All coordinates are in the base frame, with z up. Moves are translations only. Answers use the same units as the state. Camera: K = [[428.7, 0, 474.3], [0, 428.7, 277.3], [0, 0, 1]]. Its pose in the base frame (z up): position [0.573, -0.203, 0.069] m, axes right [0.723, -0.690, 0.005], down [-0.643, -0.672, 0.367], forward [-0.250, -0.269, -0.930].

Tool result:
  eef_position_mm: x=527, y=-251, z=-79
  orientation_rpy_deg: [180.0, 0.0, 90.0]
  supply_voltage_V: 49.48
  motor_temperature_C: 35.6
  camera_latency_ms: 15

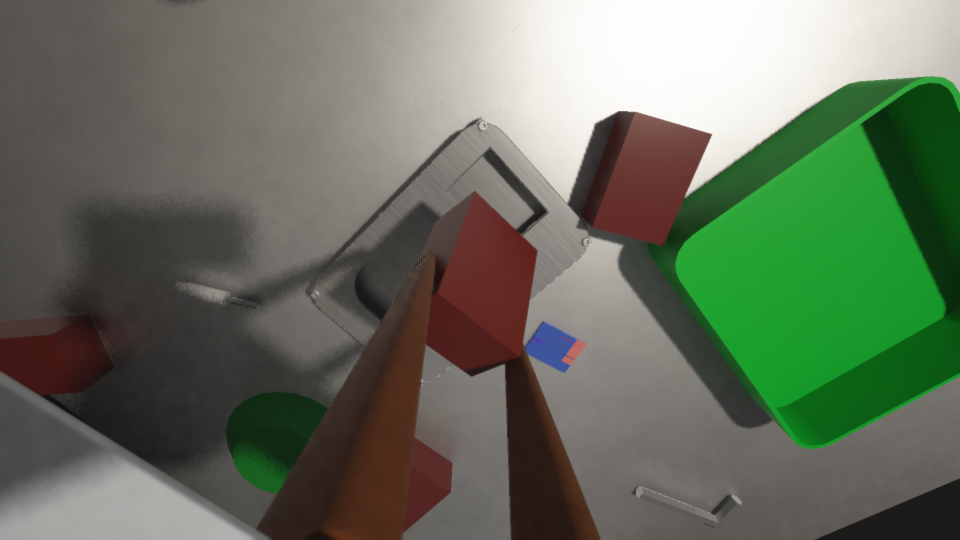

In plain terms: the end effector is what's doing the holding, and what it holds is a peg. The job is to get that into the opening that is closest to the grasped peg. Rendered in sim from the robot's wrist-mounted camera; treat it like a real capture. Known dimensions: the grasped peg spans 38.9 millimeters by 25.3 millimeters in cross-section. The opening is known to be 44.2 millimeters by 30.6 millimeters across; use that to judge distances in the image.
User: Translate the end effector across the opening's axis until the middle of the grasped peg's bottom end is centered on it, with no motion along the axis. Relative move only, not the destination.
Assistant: x=9, y=0, z=0
